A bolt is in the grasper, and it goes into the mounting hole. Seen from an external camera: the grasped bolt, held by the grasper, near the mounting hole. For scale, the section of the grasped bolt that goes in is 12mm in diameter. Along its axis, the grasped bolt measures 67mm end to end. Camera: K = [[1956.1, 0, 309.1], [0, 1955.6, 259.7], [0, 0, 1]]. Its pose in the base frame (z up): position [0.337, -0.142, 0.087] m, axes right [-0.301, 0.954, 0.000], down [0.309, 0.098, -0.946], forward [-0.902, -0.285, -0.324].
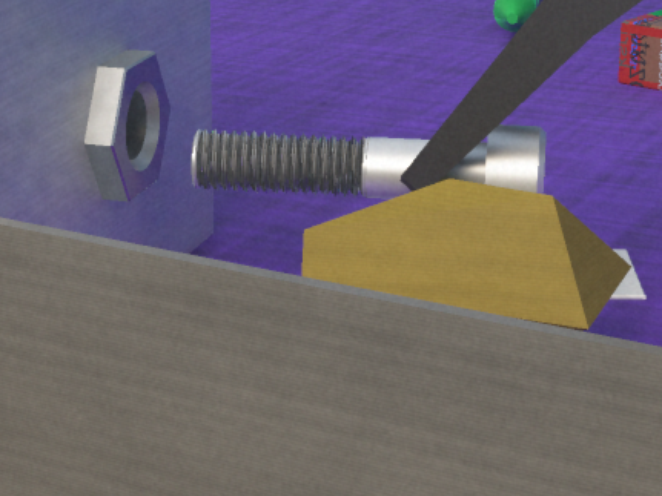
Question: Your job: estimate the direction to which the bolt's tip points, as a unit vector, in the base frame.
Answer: [0.18, -0.98, 0.01]

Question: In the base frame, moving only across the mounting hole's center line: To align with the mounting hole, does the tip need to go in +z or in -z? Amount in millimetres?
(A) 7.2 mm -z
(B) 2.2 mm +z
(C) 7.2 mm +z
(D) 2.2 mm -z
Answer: C

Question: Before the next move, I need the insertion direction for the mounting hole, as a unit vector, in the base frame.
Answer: [0.00, -1.00, 0.00]

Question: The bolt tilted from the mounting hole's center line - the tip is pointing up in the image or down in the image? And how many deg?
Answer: down, 2°

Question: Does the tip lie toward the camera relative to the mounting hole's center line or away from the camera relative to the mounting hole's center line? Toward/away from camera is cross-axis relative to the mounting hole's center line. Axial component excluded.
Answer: away

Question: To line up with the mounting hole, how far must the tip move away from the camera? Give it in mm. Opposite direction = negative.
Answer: -7.1

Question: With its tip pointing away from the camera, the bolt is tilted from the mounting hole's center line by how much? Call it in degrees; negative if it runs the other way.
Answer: -10

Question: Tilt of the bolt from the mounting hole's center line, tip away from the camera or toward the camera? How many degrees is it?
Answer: toward, 10°

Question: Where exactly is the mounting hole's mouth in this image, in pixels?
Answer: (143, 126)

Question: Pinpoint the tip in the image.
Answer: (196, 159)

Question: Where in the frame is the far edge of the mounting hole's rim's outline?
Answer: (155, 127)

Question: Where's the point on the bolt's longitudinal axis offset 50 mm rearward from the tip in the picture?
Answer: (455, 171)

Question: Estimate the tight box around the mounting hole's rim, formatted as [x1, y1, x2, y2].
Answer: [129, 91, 156, 160]

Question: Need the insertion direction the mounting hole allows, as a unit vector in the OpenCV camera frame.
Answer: [-0.95, -0.10, 0.28]

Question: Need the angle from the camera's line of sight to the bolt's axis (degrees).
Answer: 80°

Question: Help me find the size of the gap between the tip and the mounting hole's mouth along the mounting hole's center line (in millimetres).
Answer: 8.7 mm

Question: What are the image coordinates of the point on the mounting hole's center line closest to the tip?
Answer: (186, 129)

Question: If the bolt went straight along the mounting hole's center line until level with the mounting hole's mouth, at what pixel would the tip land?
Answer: (154, 155)
